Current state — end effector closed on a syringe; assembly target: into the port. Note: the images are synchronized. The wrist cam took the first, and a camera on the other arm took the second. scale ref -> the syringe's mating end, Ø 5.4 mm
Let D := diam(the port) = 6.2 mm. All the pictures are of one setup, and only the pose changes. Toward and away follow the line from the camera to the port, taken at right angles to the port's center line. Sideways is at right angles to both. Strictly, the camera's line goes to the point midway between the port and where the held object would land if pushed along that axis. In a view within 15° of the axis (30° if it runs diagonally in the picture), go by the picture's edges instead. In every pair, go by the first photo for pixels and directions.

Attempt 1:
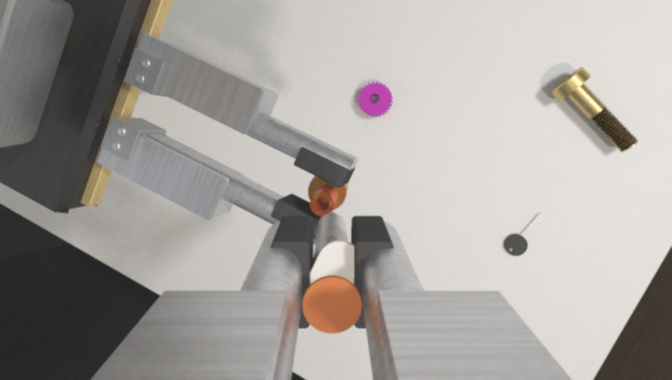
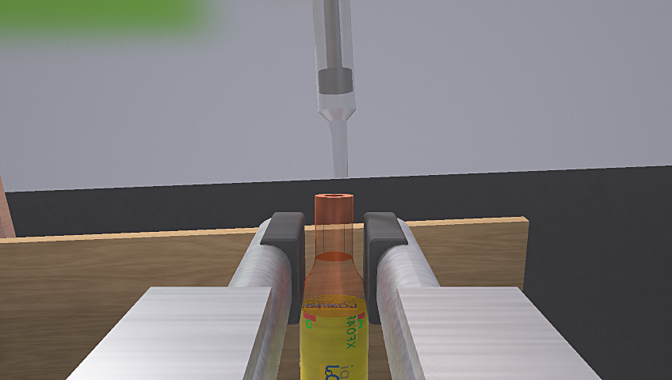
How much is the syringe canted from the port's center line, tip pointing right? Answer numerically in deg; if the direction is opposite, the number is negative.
-4
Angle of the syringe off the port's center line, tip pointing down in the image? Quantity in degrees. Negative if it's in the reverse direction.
2
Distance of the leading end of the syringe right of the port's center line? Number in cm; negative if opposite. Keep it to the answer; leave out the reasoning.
0.46
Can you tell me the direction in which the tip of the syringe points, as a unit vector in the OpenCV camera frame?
[-0.01, -0.15, 0.99]
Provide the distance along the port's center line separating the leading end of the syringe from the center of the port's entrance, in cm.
0.48 cm

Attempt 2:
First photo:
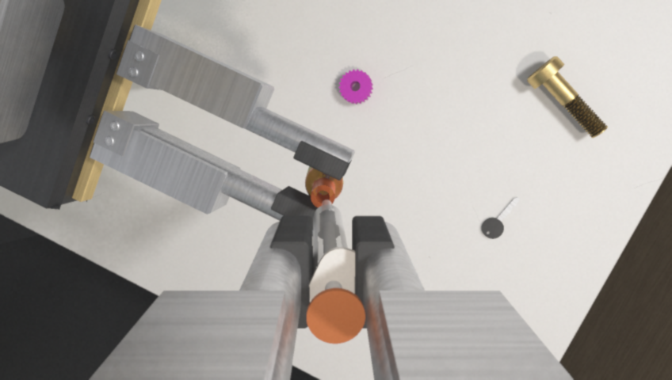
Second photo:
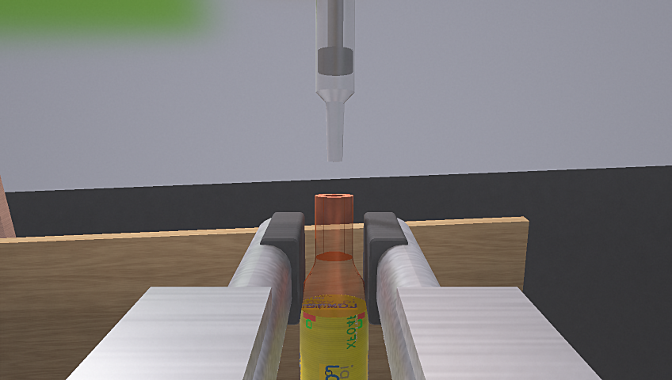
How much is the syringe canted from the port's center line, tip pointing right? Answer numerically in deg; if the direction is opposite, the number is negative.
-2
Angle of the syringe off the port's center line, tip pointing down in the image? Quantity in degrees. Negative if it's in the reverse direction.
-1
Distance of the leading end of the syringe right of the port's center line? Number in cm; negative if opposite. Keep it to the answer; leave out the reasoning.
0.18
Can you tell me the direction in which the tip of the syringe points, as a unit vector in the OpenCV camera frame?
[-0.04, -0.24, 0.97]
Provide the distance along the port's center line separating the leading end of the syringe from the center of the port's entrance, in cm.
0.97 cm

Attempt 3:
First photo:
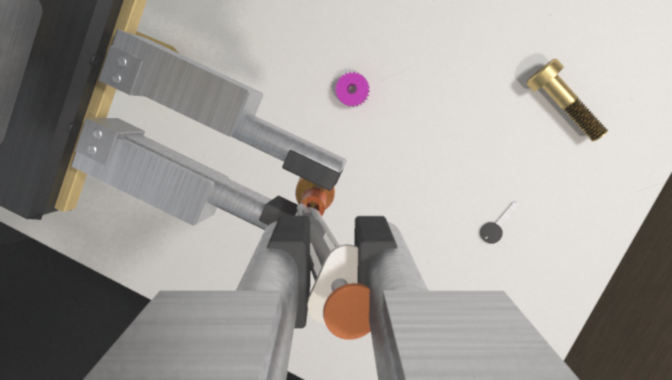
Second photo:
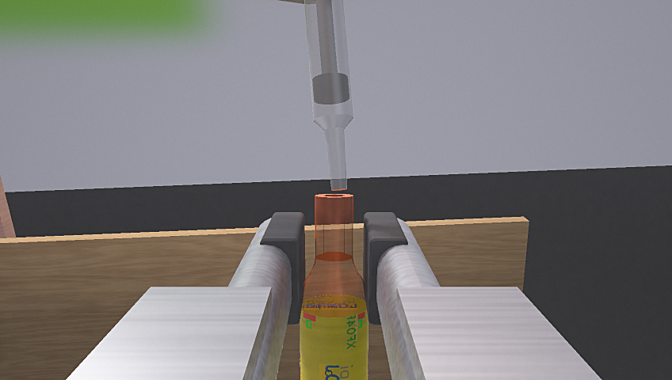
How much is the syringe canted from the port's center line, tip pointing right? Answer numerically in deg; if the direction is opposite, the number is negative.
-10
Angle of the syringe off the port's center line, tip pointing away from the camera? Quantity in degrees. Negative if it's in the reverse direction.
3
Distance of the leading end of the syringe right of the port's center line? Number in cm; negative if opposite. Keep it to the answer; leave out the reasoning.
-0.46
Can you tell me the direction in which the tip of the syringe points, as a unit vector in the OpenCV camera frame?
[-0.19, -0.21, 0.96]
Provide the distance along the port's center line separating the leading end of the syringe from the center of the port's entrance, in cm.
0.20 cm

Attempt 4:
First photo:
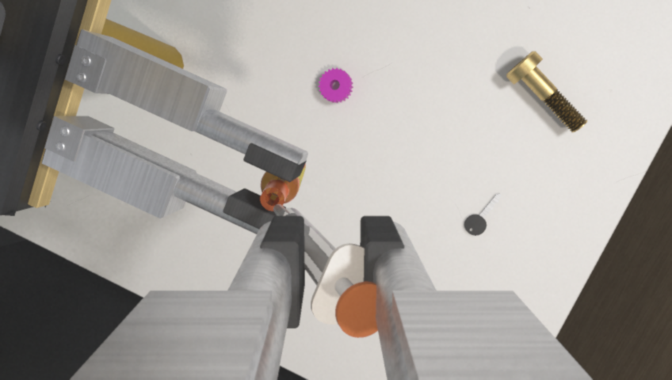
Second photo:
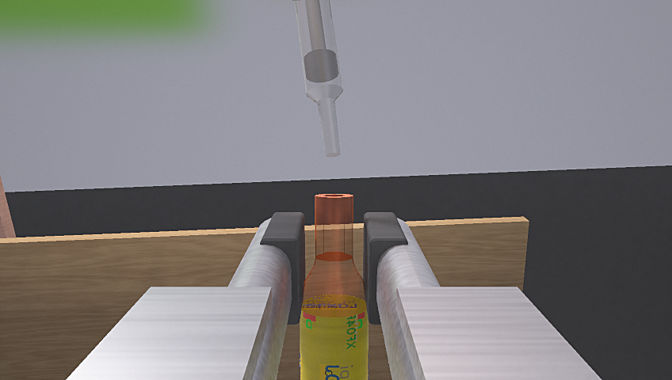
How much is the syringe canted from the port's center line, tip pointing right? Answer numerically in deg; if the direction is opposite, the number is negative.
-16
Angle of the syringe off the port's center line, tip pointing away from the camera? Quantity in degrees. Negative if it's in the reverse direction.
9
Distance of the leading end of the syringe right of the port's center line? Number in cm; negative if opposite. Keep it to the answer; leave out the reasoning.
0.43
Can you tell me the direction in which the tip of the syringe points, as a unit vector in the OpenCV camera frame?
[-0.32, -0.21, 0.92]
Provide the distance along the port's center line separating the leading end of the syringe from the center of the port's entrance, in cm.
1.16 cm

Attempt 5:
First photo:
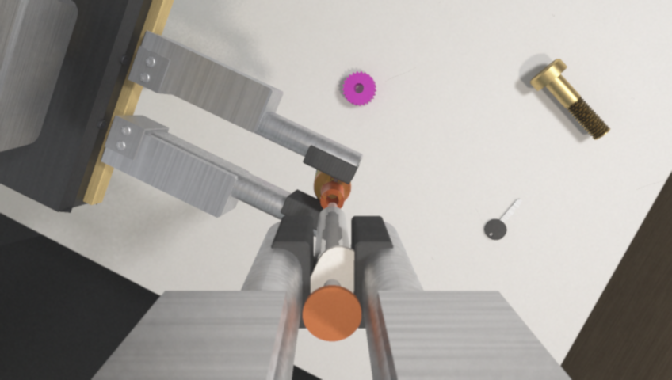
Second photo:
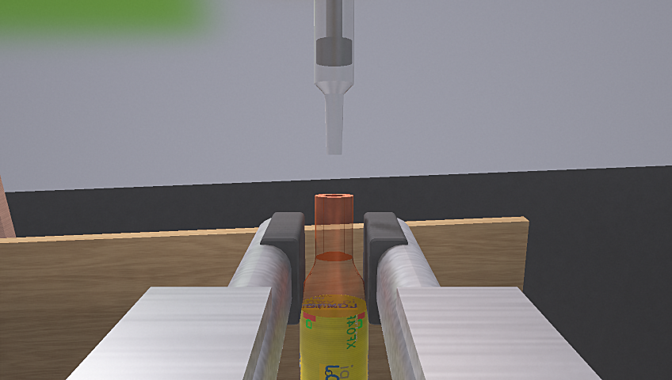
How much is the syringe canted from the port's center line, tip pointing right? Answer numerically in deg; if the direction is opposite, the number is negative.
0
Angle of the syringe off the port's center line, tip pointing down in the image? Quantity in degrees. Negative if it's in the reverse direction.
0
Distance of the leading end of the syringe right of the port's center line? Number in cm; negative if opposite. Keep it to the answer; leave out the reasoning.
0.00
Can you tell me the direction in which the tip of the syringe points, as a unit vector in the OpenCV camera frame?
[-0.01, -0.22, 0.98]
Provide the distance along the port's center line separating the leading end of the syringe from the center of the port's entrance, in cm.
1.17 cm
